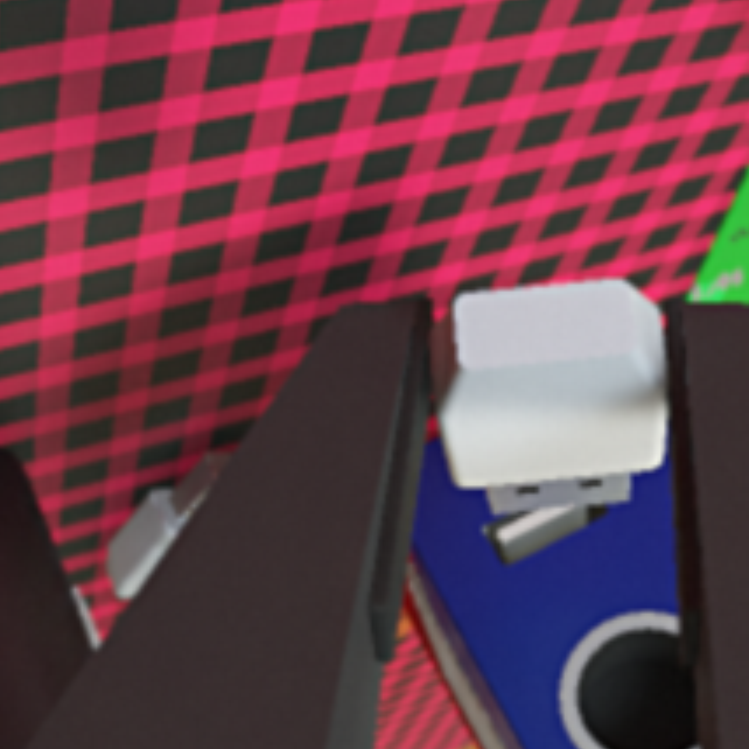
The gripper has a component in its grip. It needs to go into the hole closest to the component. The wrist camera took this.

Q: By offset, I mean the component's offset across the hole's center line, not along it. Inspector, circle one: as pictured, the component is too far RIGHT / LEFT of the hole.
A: Right
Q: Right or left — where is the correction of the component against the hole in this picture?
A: Left
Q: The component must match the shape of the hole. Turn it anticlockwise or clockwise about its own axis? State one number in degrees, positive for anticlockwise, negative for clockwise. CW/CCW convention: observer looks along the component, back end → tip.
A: 23
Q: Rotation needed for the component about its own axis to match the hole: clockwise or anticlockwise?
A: anticlockwise
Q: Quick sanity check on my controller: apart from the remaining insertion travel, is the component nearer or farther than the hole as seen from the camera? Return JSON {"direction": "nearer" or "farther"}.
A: {"direction": "nearer"}
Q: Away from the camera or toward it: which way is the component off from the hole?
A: toward
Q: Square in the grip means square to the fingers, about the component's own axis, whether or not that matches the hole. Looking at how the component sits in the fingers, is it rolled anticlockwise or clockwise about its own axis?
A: anticlockwise
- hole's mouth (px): [546, 520]
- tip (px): [557, 484]
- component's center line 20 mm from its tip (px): [550, 397]
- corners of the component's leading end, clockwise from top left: [487, 467], [623, 453], [629, 501], [491, 515]
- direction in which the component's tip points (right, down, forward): [0.00, 0.50, 0.86]
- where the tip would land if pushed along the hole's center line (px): [562, 564]
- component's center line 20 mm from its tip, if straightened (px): [552, 393]
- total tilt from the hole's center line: 1°
